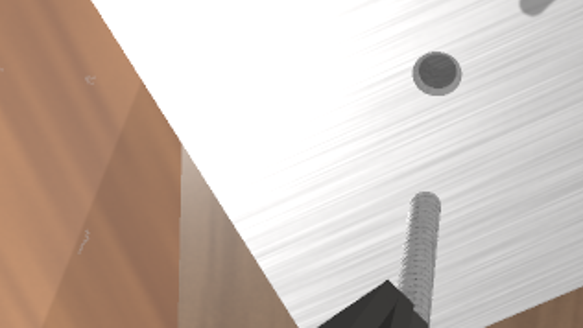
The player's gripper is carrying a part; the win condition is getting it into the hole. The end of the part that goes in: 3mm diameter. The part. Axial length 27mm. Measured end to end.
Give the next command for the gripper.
Swing the part's rear end 3.0 deg left and 3.3 deg to the far side, pivoting on its tip. Move the part 1.9 mm left and 1.4 mm to the near side. Then slide it straight in.
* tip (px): [425, 204]
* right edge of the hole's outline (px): [455, 77]
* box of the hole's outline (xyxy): [418, 56, 456, 91]
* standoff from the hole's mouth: 22.1 mm
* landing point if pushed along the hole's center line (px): [451, 88]
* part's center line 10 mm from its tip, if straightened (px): [409, 275]
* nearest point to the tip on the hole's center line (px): [408, 187]
